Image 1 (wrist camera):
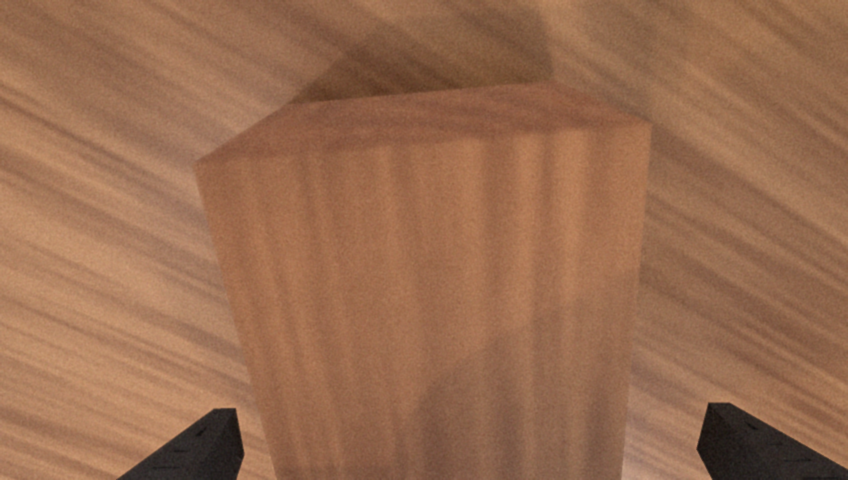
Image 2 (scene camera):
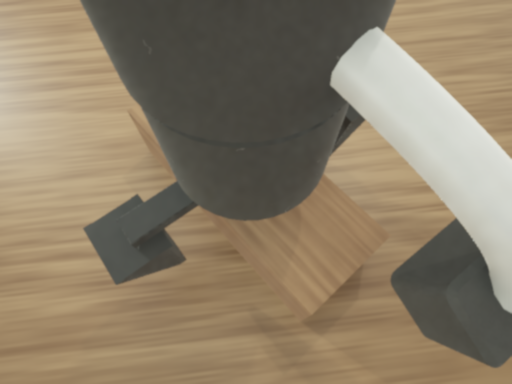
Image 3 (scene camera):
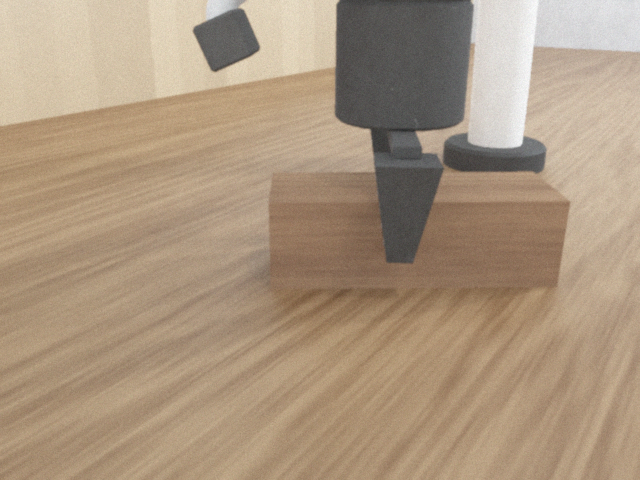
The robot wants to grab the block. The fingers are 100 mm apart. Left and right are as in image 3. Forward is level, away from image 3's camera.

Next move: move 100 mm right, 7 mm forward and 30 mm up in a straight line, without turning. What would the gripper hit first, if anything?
Nothing
